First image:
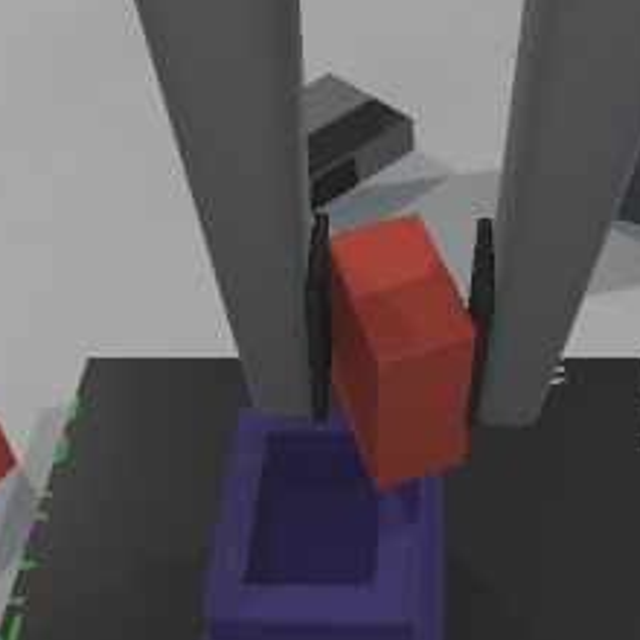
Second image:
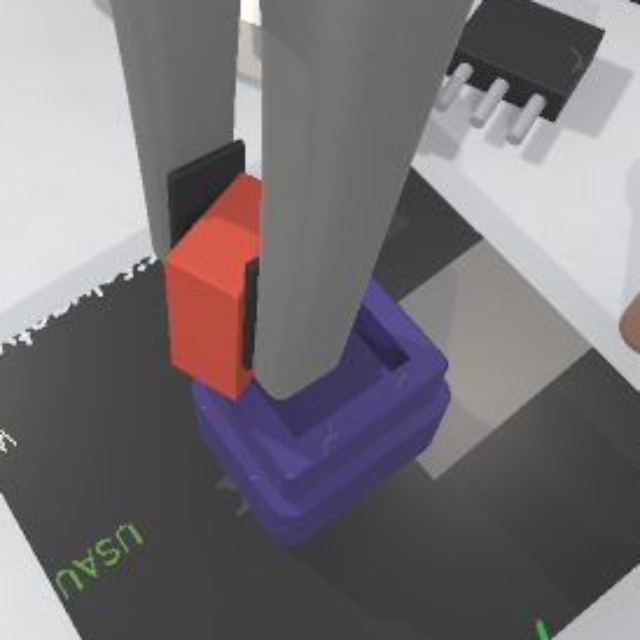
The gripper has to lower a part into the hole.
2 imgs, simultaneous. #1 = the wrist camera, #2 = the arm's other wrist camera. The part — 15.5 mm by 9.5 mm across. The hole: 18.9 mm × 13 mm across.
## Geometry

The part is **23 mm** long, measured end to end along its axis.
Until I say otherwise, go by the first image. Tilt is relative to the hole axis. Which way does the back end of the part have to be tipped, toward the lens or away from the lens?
Away from the lens
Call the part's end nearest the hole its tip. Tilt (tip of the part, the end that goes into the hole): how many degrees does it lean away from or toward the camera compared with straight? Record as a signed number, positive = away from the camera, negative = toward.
7°
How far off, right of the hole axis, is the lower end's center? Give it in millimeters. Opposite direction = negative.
9.0
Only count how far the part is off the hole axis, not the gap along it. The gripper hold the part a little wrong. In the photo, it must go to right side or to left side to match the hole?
Left side
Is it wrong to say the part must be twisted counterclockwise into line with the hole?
Yes
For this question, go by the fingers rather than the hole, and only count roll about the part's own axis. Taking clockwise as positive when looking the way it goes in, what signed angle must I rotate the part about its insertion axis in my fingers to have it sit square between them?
22°
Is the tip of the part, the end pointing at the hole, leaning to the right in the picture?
No
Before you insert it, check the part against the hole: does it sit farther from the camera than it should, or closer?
Farther
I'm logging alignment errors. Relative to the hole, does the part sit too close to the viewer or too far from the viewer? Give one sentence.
It sits too far from the viewer.
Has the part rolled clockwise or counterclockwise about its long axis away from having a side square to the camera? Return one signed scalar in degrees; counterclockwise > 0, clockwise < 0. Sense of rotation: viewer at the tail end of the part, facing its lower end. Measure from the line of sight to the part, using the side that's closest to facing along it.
22
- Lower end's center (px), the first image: [393, 417]
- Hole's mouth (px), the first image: [318, 504]
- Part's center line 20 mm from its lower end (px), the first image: [398, 300]
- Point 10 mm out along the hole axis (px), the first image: [308, 444]
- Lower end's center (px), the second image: [236, 339]
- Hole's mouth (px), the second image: [323, 360]
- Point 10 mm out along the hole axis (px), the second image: [327, 327]
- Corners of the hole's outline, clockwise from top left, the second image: [236, 361], [349, 287], [411, 358], [295, 439]
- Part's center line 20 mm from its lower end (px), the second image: [239, 244]
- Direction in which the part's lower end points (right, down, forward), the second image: [-0.01, 0.63, 0.78]
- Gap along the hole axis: 3.7 mm
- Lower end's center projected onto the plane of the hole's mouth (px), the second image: [237, 351]
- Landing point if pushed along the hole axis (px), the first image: [395, 439]
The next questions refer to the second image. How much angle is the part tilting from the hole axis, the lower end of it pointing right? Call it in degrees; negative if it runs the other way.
-3
